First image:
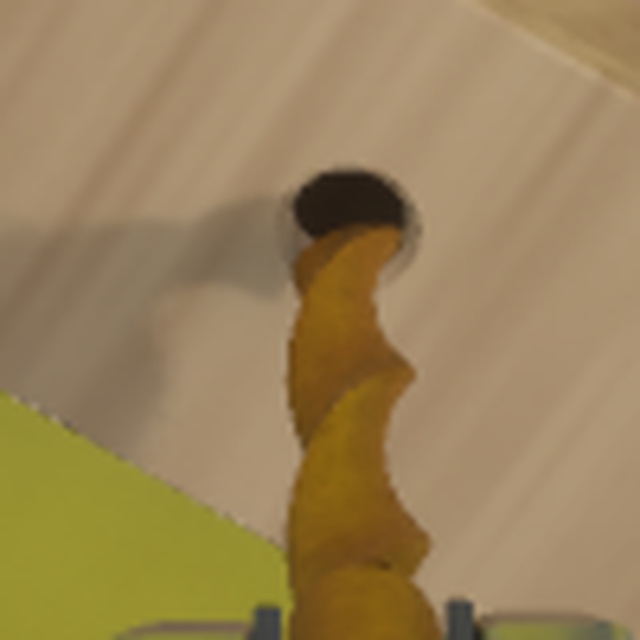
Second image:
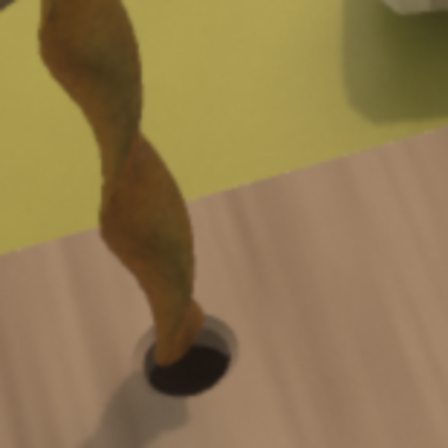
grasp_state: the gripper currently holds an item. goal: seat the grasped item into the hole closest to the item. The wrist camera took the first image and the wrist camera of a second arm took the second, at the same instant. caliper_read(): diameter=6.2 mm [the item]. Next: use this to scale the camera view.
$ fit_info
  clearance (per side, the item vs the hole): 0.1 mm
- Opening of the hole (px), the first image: [347, 230]
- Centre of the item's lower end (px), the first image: [345, 254]
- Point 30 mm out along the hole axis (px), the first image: [324, 609]
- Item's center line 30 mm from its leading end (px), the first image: [359, 555]
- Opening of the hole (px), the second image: [185, 355]
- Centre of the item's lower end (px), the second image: [179, 335]
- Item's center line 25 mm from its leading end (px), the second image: [93, 61]
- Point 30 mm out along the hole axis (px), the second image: [108, 65]
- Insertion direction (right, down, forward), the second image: [0.07, 0.68, 0.73]
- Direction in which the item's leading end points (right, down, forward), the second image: [0.14, 0.77, 0.63]
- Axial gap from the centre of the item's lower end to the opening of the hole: 2.4 mm
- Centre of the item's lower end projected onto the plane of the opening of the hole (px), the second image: [184, 355]
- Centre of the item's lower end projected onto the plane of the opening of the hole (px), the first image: [347, 229]
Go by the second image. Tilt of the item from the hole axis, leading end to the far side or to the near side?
Near side
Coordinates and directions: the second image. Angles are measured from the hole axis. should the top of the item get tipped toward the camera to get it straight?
yes
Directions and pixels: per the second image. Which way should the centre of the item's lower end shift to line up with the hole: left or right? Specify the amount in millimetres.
0.0 mm
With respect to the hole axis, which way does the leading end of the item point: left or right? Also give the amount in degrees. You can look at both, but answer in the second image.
Right, 2°
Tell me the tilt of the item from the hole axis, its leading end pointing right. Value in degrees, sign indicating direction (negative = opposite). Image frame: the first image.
-3
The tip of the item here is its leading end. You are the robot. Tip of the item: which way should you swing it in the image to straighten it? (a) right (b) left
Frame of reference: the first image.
a
